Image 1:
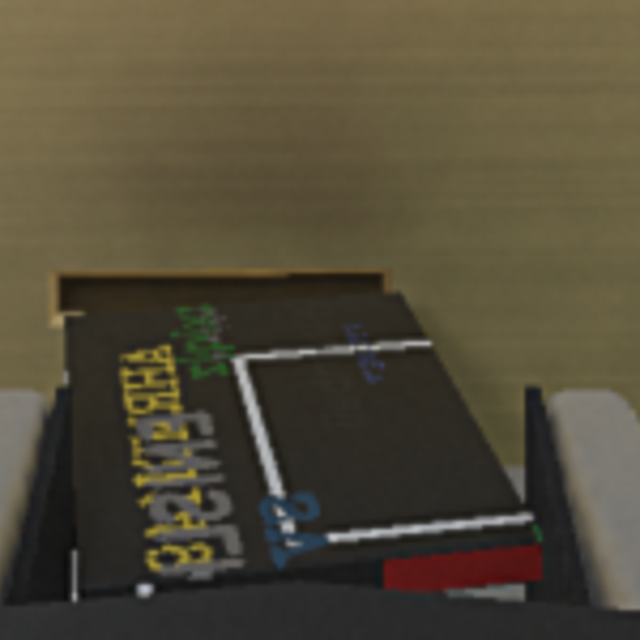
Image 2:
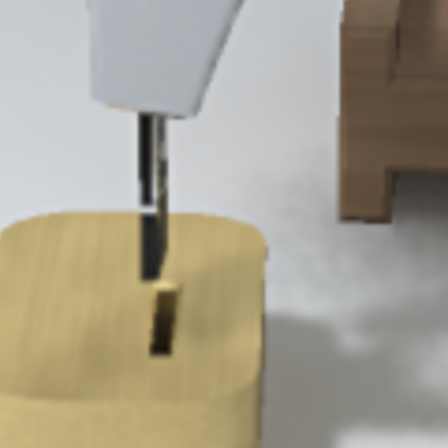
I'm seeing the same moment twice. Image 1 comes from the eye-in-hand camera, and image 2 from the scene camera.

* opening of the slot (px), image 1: x=220, y=296
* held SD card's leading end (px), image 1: x=235, y=318
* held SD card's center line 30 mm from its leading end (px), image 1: x=310, y=562
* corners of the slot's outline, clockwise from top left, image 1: x=56, y=279, x=383, y=276, x=384, y=314, x=56, y=317
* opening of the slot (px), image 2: x=163, y=318
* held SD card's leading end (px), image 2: x=154, y=265
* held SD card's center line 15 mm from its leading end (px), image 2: x=152, y=141
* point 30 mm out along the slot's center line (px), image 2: x=164, y=79
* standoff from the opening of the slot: 6.2 mm
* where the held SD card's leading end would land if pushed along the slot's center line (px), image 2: x=154, y=314
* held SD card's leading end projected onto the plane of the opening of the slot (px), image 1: x=238, y=280
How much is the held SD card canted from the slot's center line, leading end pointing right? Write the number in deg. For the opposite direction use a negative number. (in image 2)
1.1
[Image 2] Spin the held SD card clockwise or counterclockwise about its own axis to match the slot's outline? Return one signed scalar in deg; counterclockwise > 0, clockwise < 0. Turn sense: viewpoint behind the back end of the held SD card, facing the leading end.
0.5
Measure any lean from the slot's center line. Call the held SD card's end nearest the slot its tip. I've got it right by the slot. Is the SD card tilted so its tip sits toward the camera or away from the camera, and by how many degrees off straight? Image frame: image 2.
Tip toward the camera, 9.9°
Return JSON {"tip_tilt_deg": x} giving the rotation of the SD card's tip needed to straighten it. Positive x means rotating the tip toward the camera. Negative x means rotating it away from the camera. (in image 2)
{"tip_tilt_deg": -9.9}
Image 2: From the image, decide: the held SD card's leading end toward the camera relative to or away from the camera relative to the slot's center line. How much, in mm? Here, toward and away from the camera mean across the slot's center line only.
away, 1.4 mm
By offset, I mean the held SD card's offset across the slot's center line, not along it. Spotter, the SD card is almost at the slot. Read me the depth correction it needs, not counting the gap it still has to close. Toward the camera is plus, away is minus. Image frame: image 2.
+1.4 mm
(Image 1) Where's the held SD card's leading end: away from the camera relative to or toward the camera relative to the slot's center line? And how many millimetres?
toward, 1.3 mm
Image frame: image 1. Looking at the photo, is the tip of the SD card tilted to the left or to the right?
To the left.
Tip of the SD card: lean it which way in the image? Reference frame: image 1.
Right
